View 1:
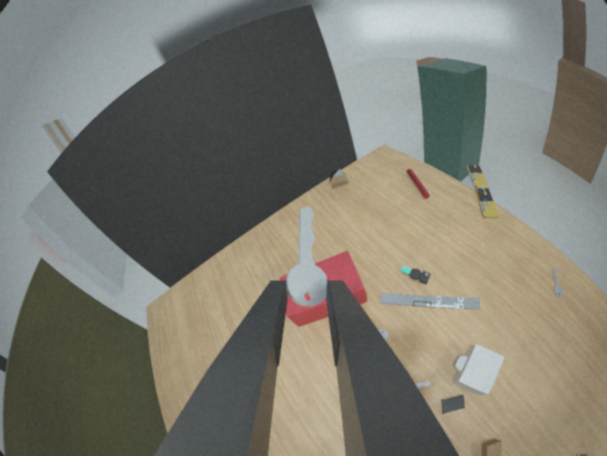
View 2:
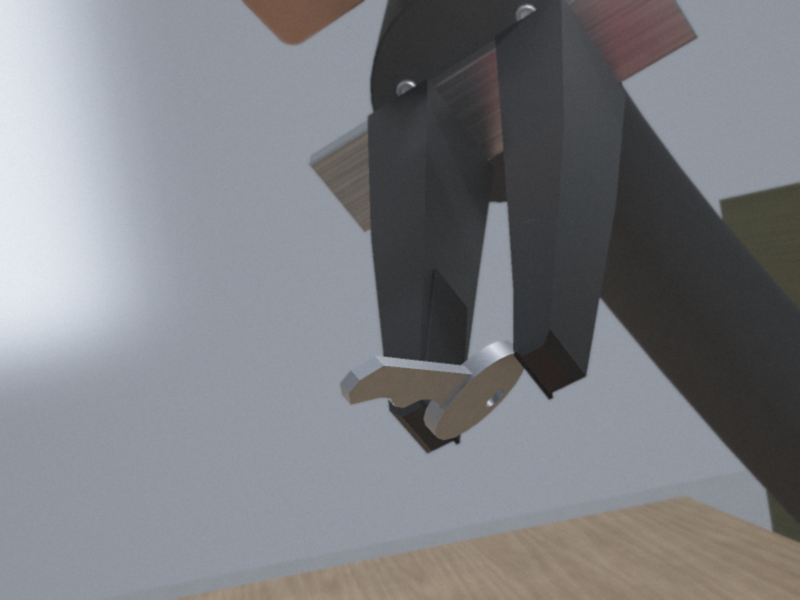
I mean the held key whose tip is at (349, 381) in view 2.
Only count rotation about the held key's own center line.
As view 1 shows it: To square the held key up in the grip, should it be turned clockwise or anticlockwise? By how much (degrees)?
22.0° anticlockwise
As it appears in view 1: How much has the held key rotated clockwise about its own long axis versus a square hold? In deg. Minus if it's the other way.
22.0
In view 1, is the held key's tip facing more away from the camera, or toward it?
Away
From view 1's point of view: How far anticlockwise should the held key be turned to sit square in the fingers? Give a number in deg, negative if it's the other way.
22.0
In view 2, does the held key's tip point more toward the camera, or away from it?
Toward
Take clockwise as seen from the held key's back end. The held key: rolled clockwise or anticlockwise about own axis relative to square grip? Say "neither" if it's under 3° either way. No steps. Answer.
Clockwise
